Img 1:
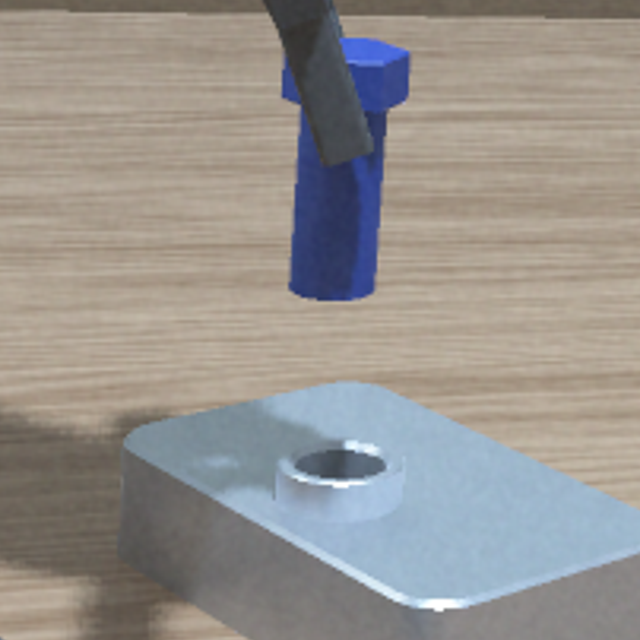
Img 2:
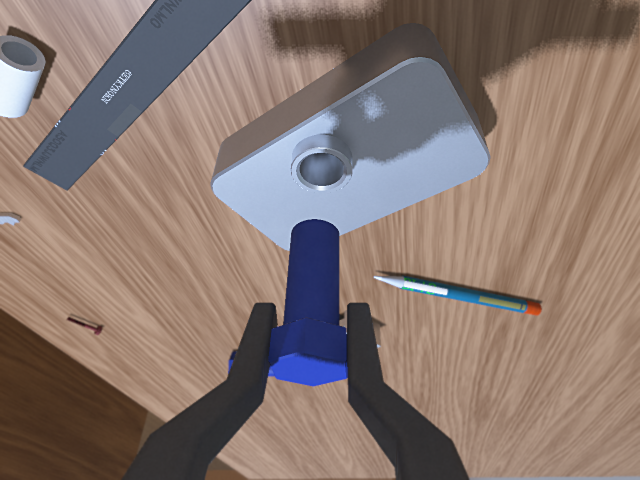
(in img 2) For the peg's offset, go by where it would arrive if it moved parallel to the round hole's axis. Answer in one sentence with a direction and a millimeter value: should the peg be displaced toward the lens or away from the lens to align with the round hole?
It should be displaced 3.9 mm away from the lens.

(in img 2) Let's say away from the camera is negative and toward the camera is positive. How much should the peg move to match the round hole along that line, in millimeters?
-3.9 mm

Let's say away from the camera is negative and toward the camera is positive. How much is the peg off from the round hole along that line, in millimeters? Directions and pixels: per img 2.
+3.9 mm

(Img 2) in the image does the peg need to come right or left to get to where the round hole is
right
